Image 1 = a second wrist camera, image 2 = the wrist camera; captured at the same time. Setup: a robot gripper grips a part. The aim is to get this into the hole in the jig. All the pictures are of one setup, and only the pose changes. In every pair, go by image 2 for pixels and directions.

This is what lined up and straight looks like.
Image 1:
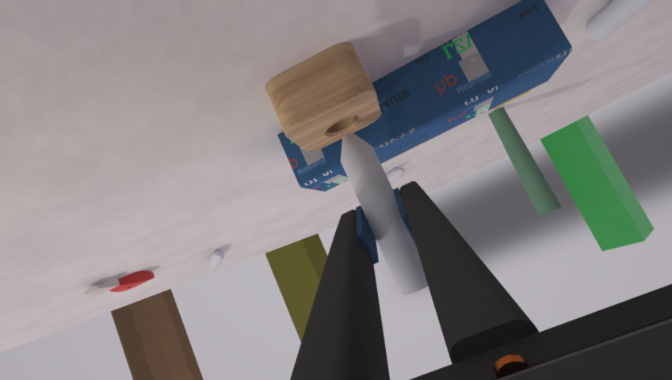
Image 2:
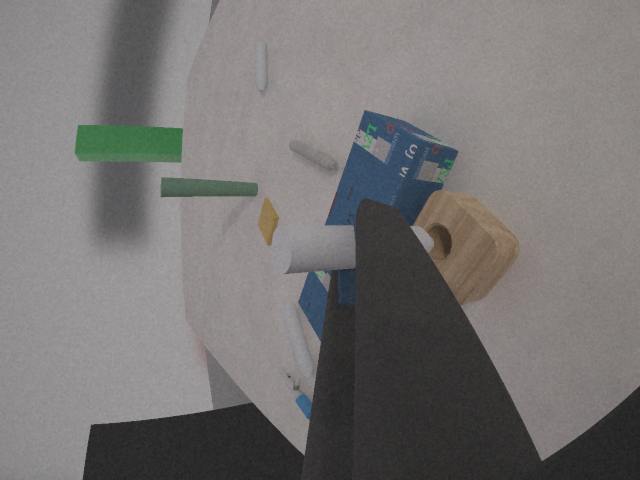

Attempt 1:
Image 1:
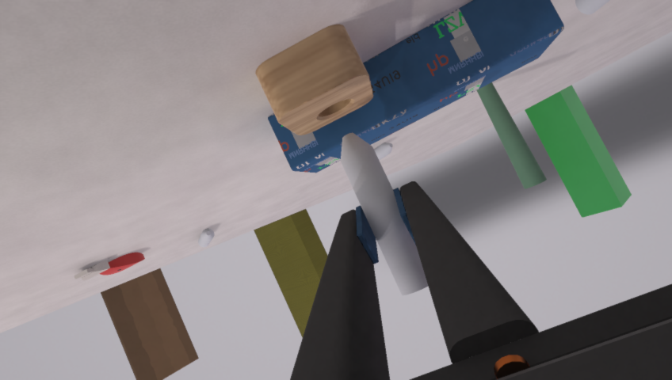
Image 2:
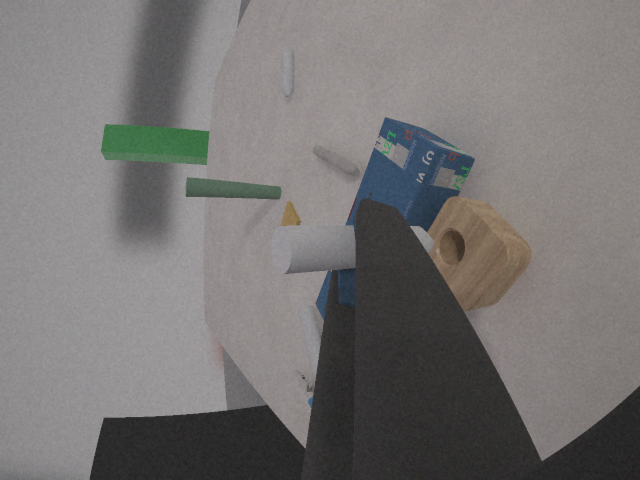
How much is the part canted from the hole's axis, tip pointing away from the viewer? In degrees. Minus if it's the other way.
4
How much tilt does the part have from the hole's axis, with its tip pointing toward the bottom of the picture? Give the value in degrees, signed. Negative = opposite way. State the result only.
-3
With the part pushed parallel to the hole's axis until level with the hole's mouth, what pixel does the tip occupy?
(447, 243)
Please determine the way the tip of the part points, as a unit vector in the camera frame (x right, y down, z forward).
[0.86, -0.02, 0.52]

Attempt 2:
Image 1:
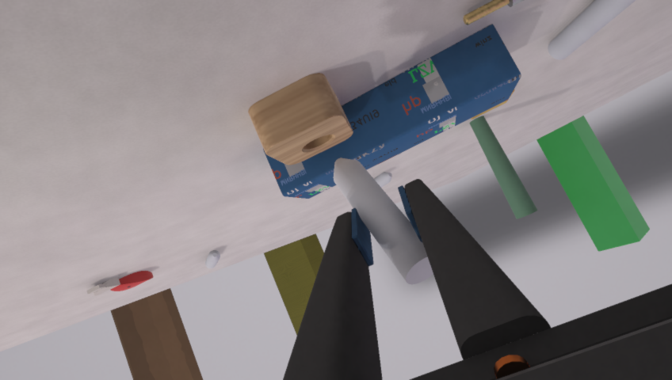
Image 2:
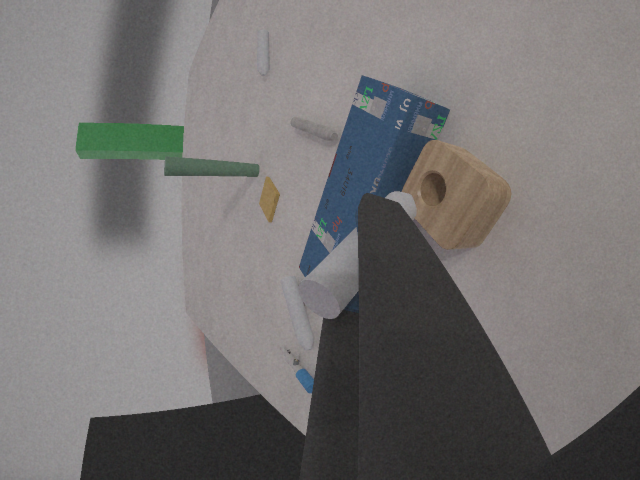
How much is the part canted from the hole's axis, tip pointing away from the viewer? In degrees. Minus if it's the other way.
22
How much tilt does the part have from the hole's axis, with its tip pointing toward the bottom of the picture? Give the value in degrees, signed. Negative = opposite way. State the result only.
-27
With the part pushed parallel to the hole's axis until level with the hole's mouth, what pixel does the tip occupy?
(427, 200)
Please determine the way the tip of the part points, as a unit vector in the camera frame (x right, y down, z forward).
[0.56, -0.52, 0.64]

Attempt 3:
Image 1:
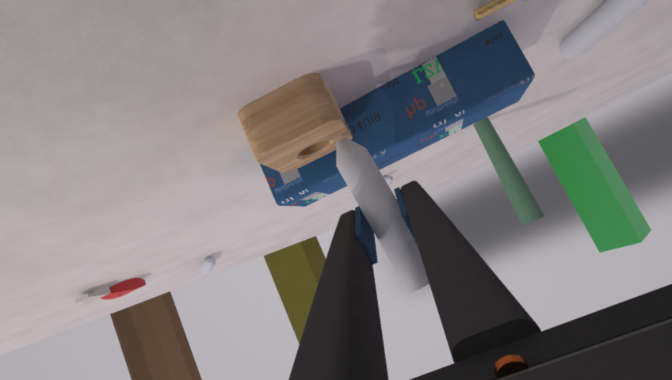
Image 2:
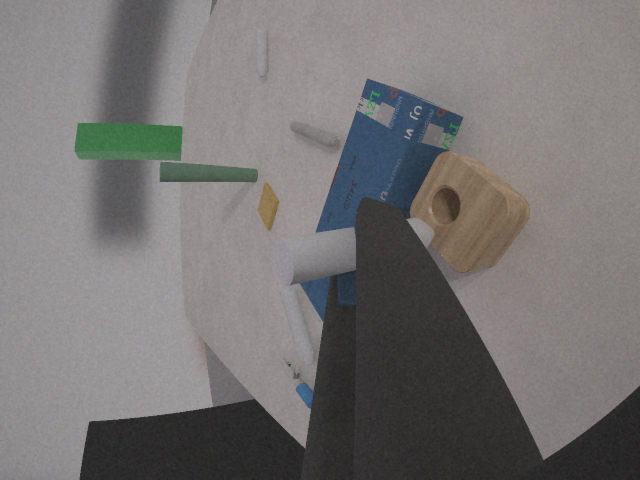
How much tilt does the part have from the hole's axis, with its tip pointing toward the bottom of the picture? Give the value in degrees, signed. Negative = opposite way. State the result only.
-7
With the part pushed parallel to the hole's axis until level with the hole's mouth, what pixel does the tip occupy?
(433, 233)
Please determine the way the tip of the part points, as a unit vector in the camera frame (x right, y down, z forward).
[0.85, -0.14, 0.51]

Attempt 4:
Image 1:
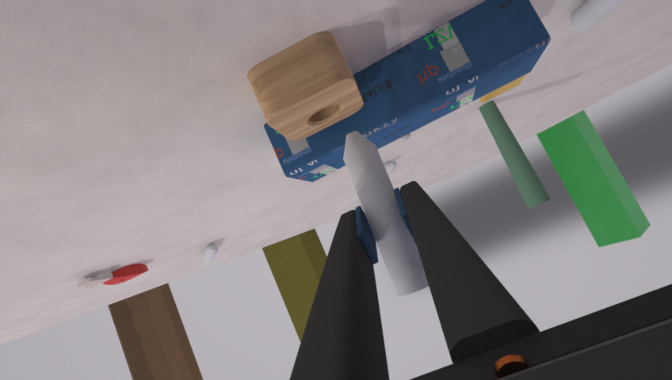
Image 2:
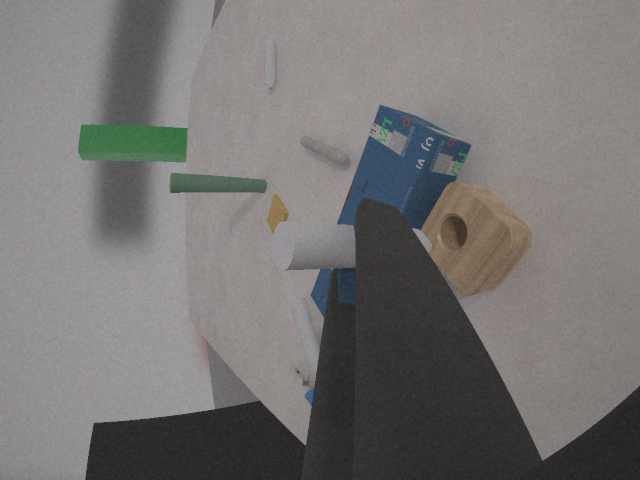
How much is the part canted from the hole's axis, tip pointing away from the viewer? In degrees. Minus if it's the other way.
2
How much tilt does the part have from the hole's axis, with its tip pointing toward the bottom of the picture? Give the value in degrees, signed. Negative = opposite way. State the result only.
2
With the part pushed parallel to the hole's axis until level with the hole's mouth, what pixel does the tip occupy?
(445, 245)
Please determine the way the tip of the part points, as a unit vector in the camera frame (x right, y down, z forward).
[0.84, 0.02, 0.55]
